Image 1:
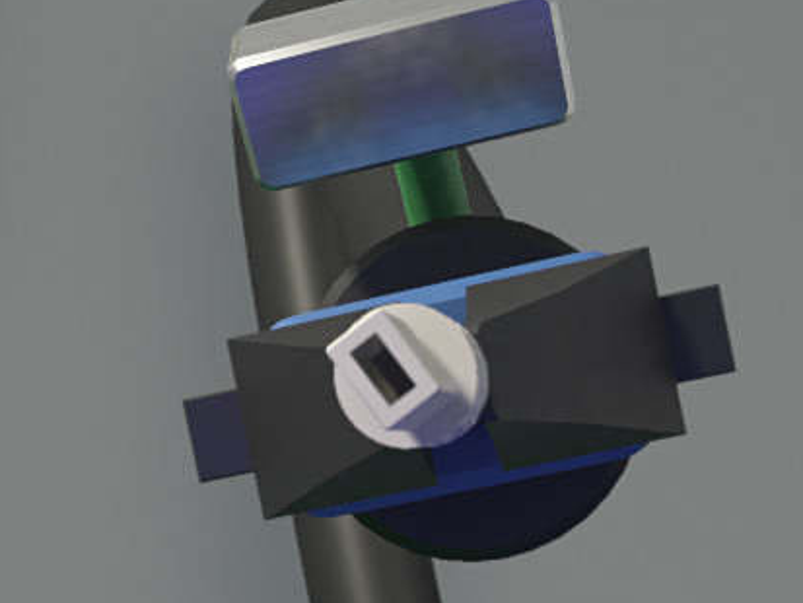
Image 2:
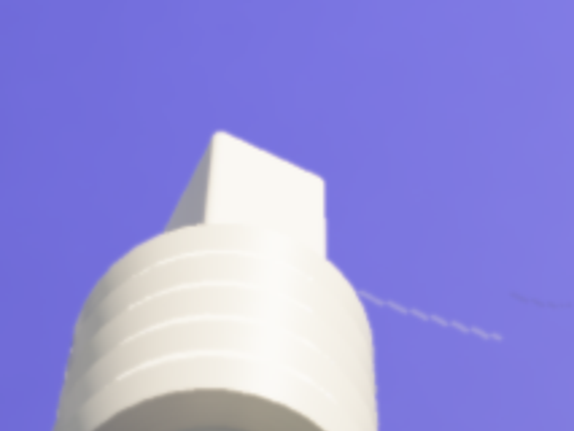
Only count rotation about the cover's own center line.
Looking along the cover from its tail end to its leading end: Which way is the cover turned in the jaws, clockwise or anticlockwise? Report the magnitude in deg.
26 degrees clockwise
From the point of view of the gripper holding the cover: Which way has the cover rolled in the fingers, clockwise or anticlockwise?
clockwise
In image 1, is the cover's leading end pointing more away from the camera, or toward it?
toward
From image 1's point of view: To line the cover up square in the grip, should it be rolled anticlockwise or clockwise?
clockwise
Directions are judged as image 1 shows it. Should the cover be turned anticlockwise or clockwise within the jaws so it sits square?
clockwise
